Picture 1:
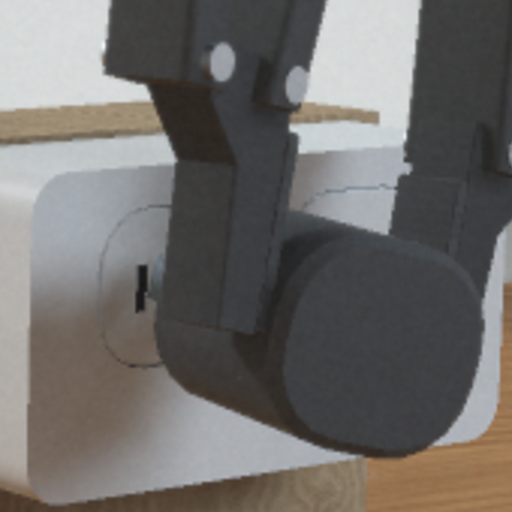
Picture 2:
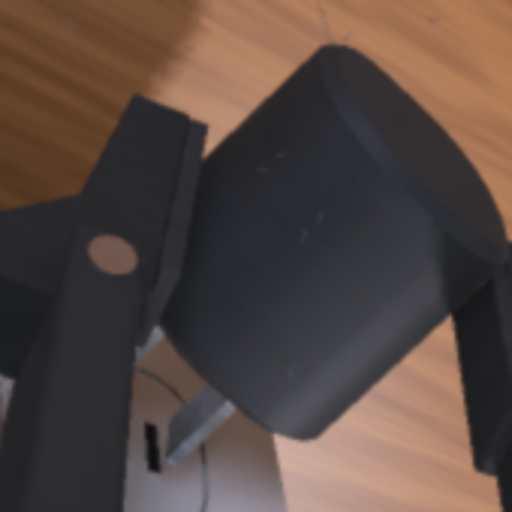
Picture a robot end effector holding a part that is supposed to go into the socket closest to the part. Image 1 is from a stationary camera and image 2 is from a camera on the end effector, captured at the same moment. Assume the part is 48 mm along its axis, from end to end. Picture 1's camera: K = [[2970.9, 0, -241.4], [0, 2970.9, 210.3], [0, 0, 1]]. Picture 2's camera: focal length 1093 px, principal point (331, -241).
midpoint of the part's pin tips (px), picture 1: (194, 285)
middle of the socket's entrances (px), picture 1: (176, 284)
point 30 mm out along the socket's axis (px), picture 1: (325, 316)
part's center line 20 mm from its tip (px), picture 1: (267, 310)
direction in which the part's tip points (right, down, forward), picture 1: [-0.35, -0.14, 0.93]
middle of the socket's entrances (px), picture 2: (107, 434)
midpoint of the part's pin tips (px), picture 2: (131, 412)
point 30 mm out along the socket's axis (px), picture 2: (242, 248)
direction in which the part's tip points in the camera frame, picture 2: [-0.71, 0.70, 0.06]
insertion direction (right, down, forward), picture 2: [-0.56, 0.82, 0.15]
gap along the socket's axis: 4.5 mm
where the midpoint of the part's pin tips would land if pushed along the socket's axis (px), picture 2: (111, 440)
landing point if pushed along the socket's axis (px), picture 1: (173, 280)
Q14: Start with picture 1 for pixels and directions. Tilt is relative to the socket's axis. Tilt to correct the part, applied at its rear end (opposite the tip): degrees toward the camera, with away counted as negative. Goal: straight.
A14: -12°
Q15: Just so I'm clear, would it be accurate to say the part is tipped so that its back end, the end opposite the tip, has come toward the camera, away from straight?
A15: Yes
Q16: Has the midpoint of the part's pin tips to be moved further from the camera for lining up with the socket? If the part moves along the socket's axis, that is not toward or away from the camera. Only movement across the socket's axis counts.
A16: yes
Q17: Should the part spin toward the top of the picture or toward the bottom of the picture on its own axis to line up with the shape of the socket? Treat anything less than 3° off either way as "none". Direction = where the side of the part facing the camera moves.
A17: down
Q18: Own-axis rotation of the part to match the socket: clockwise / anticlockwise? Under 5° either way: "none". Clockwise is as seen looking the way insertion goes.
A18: anticlockwise
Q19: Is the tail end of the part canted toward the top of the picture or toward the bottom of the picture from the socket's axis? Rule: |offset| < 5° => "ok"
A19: ok
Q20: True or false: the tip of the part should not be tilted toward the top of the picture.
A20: True
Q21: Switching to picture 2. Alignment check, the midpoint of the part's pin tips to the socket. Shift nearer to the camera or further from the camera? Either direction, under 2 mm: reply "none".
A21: none
